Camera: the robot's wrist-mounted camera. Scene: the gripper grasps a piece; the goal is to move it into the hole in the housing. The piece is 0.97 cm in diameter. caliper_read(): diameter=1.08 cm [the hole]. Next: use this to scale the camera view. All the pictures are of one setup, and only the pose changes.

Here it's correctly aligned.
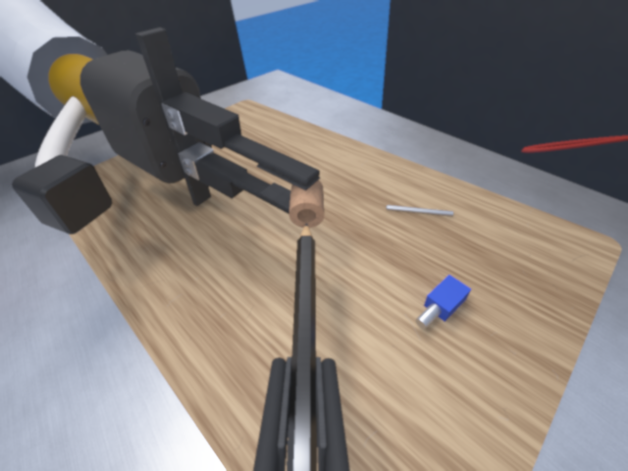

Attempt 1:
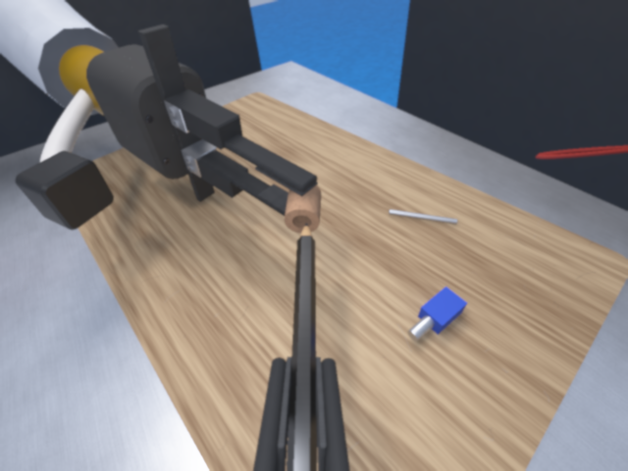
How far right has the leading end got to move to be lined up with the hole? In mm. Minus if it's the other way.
-2.7
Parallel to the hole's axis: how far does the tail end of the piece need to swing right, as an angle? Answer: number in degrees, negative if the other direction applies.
-3
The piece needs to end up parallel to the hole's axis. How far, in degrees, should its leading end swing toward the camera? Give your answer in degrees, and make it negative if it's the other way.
2
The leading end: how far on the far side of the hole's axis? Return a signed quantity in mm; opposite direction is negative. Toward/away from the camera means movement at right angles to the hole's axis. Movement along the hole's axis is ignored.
-1.6
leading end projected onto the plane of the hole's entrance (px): x=306, y=220
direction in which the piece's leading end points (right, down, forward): [0.00, -0.74, 0.67]

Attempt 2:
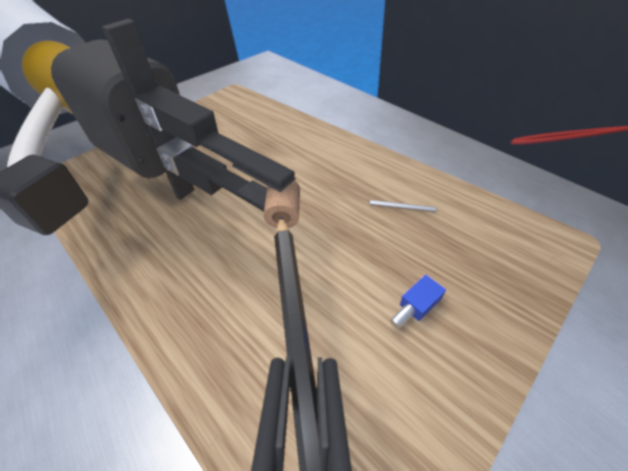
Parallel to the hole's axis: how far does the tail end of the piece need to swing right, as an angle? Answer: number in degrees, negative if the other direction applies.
-9
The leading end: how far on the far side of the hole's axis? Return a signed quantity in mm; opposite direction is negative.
-7.0
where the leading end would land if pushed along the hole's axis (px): x=281, y=209
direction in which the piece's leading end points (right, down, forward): [-0.16, -0.78, 0.60]

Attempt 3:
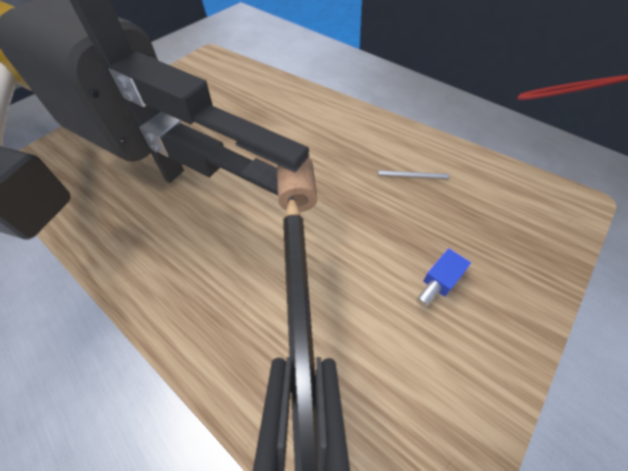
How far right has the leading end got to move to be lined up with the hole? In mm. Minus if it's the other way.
3.0
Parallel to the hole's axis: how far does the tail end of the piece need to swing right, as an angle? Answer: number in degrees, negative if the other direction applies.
1
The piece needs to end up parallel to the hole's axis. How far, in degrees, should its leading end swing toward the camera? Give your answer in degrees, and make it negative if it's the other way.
-7
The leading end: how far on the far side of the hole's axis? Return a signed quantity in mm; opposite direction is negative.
-6.5
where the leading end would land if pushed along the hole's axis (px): x=291, y=193
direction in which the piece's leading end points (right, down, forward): [-0.08, -0.90, 0.42]

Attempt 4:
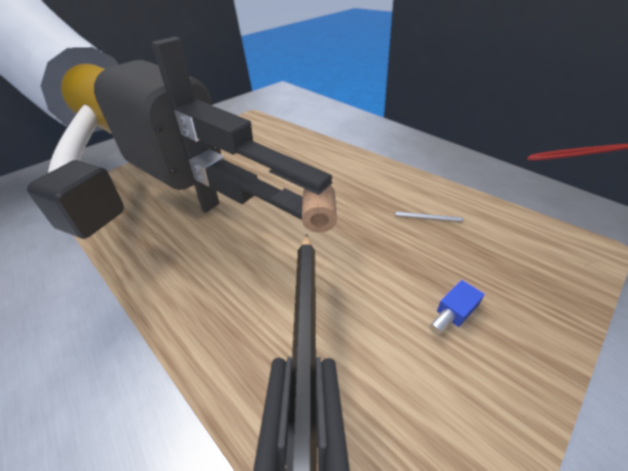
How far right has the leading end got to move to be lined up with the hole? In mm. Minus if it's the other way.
7.3
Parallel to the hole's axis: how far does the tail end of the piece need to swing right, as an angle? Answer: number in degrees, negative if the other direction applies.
0
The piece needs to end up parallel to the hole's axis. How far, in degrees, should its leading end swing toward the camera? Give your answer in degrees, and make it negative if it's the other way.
4
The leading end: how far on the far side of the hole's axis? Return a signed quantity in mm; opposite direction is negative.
7.1
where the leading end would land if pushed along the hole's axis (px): x=306, y=229
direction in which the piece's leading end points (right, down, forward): [0.00, -0.66, 0.75]

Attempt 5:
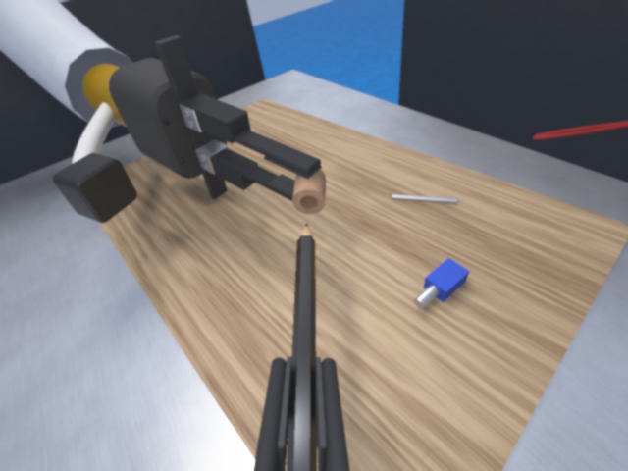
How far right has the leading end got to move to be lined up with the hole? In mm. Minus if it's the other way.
0.4
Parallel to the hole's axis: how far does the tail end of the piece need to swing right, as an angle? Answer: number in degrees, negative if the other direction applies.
-2
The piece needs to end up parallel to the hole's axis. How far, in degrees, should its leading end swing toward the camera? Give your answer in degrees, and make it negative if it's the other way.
0
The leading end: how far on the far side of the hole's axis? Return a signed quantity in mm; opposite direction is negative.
-3.9
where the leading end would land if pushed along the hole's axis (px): x=308, y=197
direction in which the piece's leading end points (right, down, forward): [0.00, -0.74, 0.67]

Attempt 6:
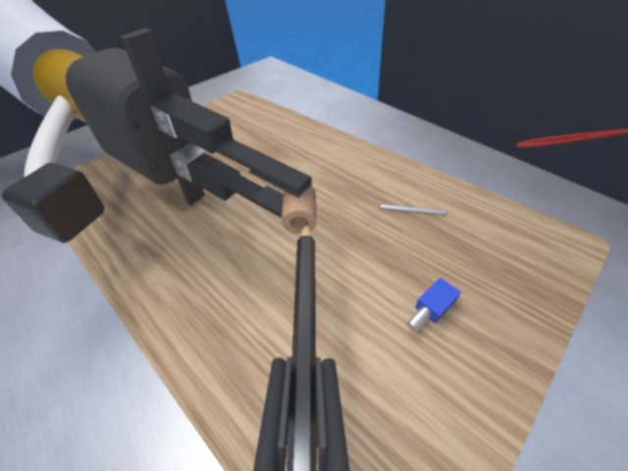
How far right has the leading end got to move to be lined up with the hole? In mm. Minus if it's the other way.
-4.1
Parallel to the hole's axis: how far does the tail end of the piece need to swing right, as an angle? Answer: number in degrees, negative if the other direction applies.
1
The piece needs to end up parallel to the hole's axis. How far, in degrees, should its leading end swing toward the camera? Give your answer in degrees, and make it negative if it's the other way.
3
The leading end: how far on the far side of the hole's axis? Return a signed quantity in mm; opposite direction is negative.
-3.8
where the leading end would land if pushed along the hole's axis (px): x=306, y=218
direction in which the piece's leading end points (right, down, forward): [0.00, -0.74, 0.67]

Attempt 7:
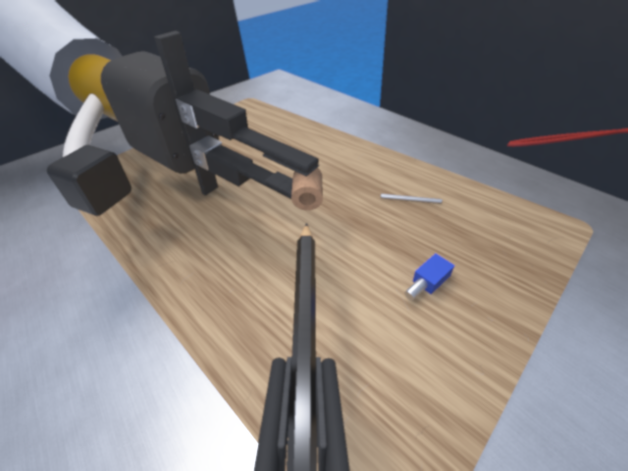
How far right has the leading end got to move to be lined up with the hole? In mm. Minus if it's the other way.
0.1
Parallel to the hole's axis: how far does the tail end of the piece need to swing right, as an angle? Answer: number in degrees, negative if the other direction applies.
0
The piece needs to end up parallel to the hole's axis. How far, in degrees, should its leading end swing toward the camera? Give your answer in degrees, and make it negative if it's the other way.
0
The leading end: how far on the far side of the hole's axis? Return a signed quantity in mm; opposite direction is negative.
-7.8
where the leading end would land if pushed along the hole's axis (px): x=307, y=189
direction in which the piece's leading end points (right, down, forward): [0.00, -0.74, 0.67]
